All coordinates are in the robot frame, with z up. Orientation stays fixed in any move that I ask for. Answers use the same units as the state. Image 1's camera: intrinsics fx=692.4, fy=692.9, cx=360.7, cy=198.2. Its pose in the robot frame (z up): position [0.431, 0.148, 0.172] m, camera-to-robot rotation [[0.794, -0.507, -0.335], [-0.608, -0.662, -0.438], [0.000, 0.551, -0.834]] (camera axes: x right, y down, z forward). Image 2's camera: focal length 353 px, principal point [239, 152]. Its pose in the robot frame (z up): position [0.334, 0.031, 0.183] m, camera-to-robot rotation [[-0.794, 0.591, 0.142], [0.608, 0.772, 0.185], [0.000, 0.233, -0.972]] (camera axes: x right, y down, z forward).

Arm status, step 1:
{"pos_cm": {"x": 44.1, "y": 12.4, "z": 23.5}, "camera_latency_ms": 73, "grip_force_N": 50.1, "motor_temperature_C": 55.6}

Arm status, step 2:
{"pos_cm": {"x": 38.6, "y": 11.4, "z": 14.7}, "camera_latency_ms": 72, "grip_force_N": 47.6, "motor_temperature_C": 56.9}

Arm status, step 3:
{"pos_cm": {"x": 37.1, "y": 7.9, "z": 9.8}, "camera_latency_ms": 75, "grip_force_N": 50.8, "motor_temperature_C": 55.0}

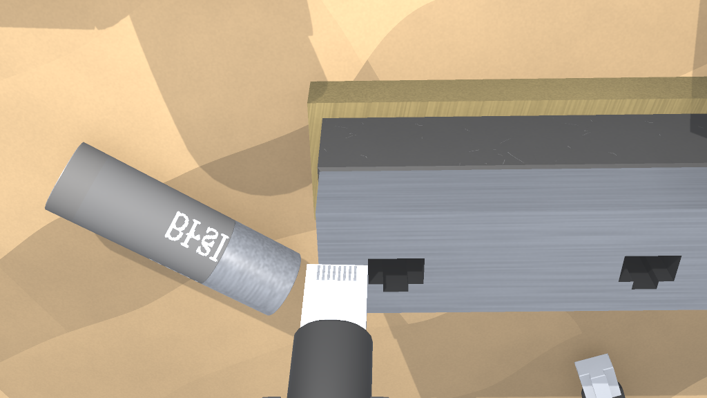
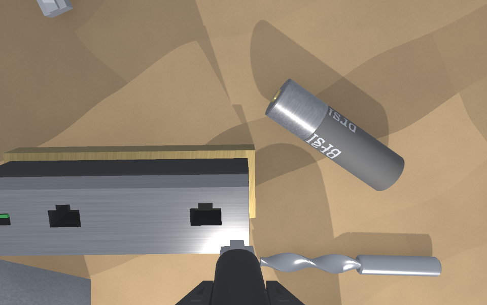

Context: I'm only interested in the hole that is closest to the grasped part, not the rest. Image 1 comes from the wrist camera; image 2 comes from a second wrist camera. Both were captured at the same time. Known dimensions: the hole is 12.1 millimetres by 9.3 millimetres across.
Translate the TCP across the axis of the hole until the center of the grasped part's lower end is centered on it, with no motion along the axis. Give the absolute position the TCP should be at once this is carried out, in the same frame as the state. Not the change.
{"x": 37.5, "y": 6.4, "z": 9.8}
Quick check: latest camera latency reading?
75 ms
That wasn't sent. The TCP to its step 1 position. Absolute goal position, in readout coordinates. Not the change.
{"x": 44.1, "y": 12.4, "z": 23.5}
